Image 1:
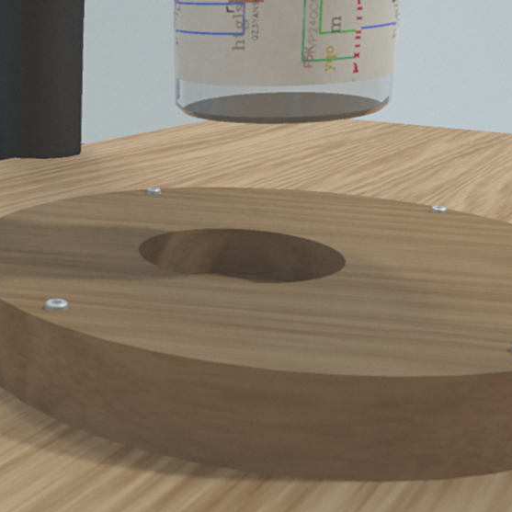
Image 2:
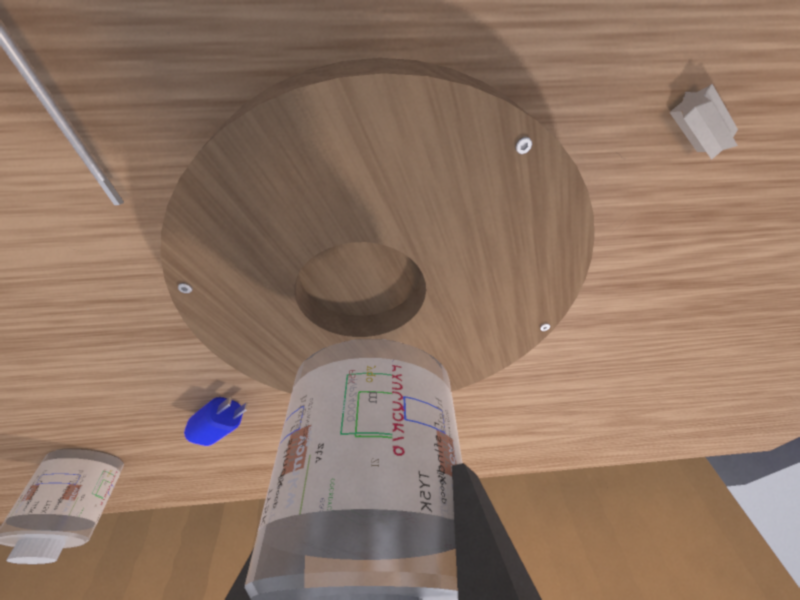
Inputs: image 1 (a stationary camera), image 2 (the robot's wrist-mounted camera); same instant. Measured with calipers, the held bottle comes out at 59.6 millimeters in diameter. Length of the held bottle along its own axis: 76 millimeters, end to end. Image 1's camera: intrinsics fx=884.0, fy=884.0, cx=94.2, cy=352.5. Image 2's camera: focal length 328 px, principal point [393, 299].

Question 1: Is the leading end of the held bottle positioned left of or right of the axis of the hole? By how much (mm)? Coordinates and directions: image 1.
right, 7.8 mm
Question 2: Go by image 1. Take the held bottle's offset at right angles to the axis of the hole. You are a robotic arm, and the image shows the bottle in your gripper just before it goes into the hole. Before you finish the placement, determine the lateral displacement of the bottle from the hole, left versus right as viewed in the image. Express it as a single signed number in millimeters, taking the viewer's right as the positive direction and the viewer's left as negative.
+7.8 mm
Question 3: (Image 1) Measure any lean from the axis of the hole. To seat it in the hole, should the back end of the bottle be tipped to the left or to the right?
right
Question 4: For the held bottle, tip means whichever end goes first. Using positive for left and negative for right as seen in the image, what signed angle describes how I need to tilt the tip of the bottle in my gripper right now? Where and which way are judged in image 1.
3°
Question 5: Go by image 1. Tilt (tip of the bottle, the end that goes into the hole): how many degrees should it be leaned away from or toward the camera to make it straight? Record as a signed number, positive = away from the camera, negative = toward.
-3°
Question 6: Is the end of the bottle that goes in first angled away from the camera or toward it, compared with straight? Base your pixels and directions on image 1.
away
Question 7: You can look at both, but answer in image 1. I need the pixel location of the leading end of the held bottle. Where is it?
[281, 106]
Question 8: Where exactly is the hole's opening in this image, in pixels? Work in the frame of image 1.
[240, 252]
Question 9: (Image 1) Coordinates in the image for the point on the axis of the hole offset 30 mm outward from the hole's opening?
[249, 152]
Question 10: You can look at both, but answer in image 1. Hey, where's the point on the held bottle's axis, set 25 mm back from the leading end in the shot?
[284, 11]
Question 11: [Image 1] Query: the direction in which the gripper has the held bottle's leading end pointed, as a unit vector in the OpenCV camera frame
[0.05, 0.91, 0.41]
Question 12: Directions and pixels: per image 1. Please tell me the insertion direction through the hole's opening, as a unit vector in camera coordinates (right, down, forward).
[-0.02, 0.93, 0.37]
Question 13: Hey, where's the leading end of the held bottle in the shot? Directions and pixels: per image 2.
[373, 384]
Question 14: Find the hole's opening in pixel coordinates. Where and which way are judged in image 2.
[361, 296]
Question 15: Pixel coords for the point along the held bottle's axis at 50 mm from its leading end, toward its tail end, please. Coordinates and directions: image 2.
[367, 536]
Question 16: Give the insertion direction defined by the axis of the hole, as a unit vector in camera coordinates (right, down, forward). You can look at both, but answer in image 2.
[-0.08, -0.70, 0.71]
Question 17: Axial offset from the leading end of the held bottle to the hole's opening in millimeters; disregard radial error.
43.1 mm
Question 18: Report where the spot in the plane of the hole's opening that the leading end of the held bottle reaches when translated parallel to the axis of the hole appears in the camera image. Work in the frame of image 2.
[369, 306]
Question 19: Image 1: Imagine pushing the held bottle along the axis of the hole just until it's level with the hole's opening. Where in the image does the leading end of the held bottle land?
[266, 254]
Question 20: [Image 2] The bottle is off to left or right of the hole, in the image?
Right
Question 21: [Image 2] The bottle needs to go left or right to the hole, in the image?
Left
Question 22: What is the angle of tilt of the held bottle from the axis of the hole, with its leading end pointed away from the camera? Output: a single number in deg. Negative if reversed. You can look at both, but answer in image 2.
2
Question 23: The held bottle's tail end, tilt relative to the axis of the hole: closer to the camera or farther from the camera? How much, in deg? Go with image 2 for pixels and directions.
closer, 2°
